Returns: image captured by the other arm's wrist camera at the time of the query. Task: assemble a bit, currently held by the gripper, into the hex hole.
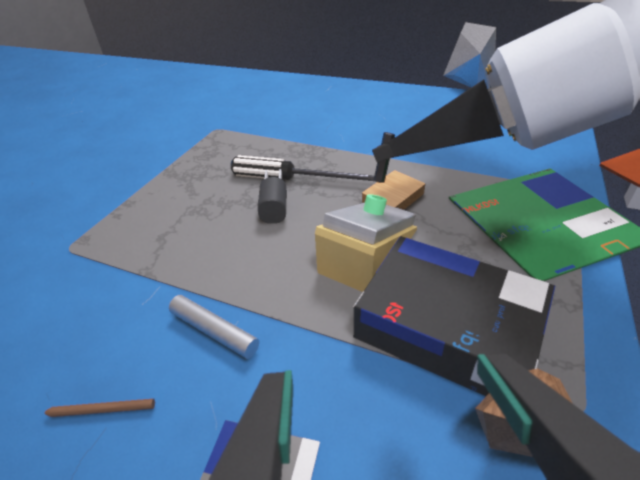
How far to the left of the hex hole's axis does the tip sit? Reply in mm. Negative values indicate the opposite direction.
+1.4
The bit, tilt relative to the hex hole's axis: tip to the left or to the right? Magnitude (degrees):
right, 1°
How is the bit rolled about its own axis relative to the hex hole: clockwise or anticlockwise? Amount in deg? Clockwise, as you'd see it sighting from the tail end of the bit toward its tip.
Hard to tell from this view: somewhere between 3° clockwise and 37° anticlockwise. I'd look again from closer, or from another side.
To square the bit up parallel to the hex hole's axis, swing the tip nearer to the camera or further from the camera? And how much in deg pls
nearer, 4°
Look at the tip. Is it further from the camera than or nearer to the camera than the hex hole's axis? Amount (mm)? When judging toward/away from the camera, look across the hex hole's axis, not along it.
Can't tell exactly from this view: somewhere between 7.0 mm nearer and 9.0 mm further. A closer look or another angle would help.
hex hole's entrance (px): (377, 197)
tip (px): (378, 181)
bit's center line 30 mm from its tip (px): (387, 141)
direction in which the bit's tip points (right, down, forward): [-0.16, 0.92, 0.36]
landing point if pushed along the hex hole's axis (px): (375, 197)
